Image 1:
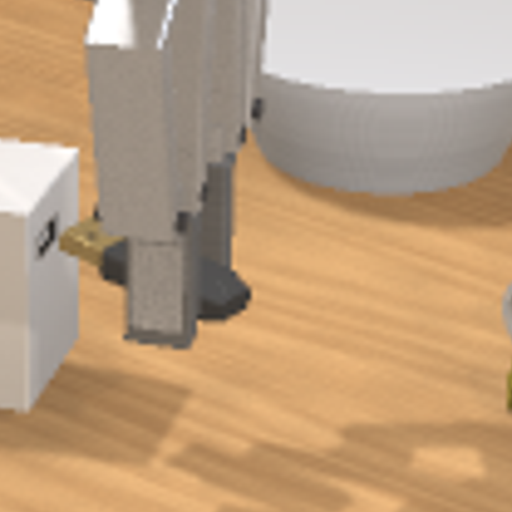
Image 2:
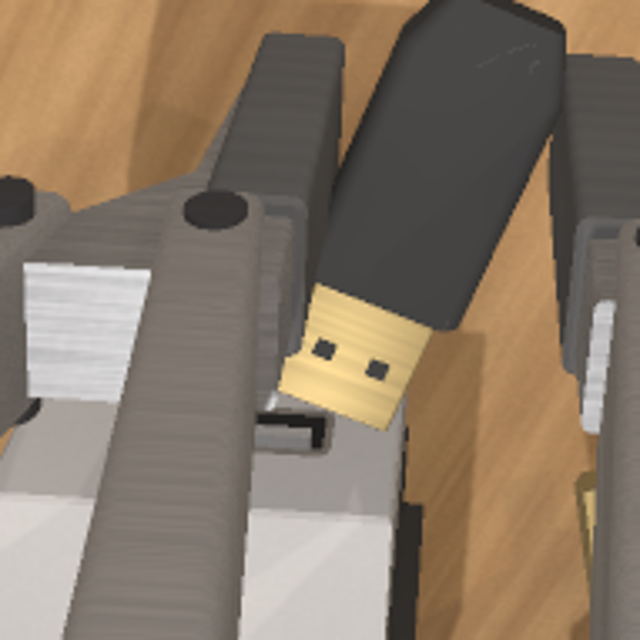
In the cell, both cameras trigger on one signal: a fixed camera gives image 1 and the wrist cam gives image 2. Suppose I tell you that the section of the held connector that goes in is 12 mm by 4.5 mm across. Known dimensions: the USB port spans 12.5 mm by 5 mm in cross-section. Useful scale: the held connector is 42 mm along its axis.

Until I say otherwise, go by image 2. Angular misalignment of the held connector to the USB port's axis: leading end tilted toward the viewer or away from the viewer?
Toward
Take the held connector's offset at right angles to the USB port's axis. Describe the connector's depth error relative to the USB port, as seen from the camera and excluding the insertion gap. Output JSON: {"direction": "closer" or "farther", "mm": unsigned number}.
{"direction": "closer", "mm": 6.0}
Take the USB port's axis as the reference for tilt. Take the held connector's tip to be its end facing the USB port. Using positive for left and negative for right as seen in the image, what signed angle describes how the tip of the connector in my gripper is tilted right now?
20.6°
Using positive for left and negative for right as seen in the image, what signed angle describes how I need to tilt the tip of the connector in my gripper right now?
-20.6°
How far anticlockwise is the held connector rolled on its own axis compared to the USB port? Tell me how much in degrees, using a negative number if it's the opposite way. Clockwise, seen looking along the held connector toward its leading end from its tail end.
0.1
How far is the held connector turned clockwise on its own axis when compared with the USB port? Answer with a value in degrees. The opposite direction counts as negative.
-0.1
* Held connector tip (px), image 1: (75, 231)
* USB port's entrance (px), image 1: (47, 237)
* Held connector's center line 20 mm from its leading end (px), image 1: (151, 266)
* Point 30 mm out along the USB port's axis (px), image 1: (180, 253)
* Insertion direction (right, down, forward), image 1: [-0.97, -0.13, 0.19]
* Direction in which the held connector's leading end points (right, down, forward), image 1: [-0.83, -0.38, 0.41]
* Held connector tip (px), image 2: (328, 398)
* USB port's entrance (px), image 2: (262, 429)
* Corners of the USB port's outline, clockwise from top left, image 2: (204, 408), (327, 416), (322, 451), (195, 442)
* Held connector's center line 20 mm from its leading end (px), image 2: (413, 215)
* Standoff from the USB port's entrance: 0.0086 m
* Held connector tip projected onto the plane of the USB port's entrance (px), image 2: (325, 472)
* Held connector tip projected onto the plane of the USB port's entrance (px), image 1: (37, 226)
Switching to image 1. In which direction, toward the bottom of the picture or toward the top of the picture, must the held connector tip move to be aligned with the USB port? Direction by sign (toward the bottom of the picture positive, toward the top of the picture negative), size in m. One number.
0.0019
